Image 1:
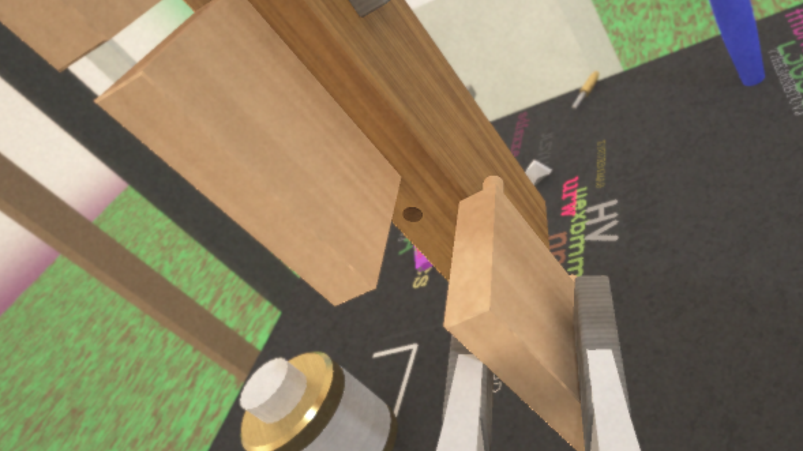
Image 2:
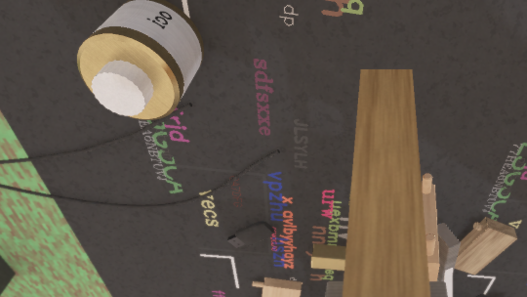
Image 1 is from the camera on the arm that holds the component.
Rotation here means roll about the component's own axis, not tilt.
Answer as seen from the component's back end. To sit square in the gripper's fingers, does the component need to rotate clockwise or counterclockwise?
Clockwise

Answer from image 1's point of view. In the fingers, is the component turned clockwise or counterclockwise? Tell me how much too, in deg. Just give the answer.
30 deg counterclockwise
